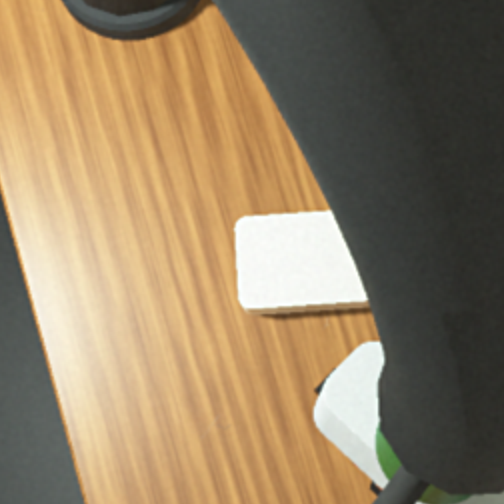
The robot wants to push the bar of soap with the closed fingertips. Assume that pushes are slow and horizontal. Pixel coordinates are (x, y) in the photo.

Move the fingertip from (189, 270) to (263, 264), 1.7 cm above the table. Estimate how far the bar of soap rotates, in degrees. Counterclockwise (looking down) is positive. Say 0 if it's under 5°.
0

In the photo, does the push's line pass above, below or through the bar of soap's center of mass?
Through it
